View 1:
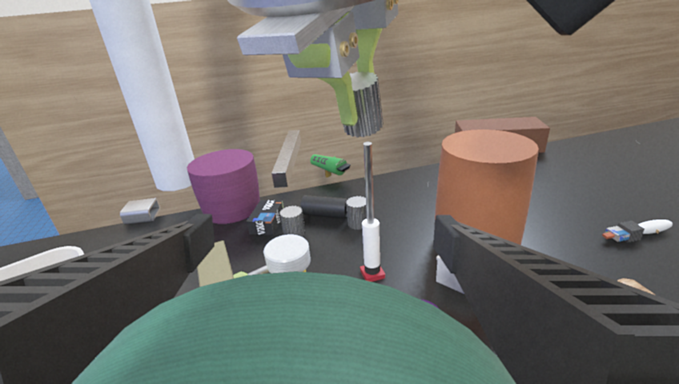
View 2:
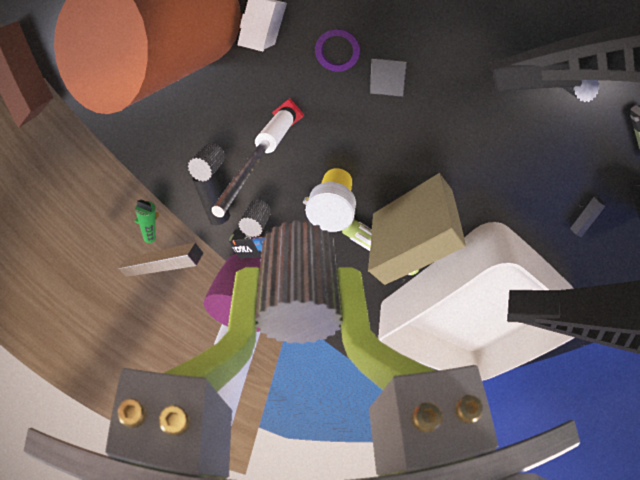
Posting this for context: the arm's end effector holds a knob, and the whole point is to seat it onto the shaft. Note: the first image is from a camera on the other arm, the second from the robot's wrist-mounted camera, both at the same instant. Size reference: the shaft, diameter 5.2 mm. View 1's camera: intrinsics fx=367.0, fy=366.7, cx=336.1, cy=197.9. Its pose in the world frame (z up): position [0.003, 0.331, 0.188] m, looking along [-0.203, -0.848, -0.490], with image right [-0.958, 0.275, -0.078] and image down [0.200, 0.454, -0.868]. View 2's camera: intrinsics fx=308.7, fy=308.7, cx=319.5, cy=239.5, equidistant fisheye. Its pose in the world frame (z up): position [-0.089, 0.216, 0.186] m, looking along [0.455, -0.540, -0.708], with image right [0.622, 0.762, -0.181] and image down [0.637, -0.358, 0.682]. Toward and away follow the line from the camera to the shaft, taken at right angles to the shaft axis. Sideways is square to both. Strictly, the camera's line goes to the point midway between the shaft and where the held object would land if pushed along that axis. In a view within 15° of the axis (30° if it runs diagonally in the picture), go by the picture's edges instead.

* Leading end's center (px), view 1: (363, 126)
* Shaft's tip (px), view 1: (367, 143)
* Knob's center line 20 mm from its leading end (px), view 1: (357, 88)
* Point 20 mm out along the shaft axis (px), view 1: (366, 111)
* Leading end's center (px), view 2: (298, 247)
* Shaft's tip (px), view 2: (217, 211)
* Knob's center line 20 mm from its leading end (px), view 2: (298, 311)
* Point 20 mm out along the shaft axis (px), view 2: (194, 248)
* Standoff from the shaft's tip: 24.6 mm
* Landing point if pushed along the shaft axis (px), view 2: (316, 194)
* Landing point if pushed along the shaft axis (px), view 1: (365, 172)

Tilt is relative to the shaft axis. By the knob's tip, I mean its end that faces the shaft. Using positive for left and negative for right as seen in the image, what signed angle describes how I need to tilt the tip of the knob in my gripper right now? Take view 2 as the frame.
-12°

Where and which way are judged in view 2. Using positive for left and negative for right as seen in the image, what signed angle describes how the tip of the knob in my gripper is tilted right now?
12°

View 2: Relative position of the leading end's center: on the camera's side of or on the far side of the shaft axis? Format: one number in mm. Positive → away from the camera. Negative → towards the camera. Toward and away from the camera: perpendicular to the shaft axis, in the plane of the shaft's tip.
-29.1

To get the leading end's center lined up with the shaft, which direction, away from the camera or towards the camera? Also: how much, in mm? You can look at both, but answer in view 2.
Away, 29.1 mm

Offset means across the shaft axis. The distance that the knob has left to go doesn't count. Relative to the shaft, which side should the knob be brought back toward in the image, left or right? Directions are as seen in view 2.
Left

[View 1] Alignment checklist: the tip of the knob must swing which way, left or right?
left

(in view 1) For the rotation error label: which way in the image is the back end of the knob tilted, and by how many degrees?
Left, 6°
